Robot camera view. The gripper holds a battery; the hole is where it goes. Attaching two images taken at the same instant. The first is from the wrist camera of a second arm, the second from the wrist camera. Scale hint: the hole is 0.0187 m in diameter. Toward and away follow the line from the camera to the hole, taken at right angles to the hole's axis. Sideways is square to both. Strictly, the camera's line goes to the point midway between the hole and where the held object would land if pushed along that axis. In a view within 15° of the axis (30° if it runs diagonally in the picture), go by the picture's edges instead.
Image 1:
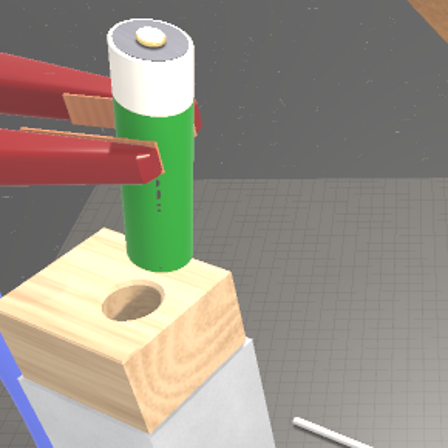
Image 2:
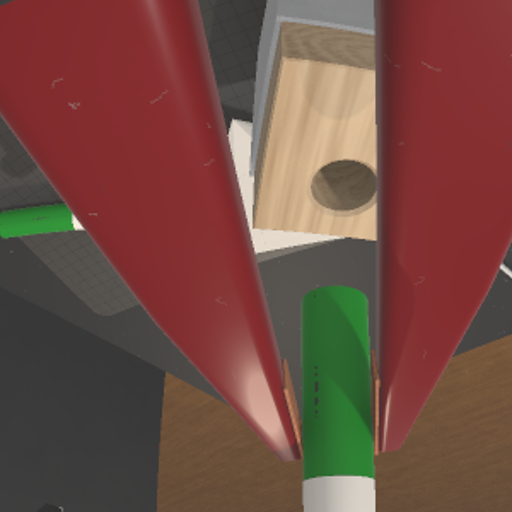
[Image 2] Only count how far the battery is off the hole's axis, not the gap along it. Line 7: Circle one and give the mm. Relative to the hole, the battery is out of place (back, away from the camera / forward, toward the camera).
Back, away from the camera, 19.6 mm

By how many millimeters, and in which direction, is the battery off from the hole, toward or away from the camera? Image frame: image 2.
19.6 mm away from the camera

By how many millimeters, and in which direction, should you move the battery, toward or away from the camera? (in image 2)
19.6 mm toward the camera

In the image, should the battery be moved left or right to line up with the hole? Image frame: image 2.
Right

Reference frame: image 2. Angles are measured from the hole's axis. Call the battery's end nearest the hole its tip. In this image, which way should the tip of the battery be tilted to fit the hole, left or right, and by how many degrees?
Left, 5 degrees

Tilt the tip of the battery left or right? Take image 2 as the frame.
Left

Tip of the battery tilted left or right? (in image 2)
Right

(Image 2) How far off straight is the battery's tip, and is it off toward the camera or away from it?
14°, toward the camera

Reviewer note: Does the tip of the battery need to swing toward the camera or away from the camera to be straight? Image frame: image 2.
The tip needs to swing 14° away from the camera.

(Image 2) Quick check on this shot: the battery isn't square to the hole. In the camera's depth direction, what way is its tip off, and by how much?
Toward the camera, 14°
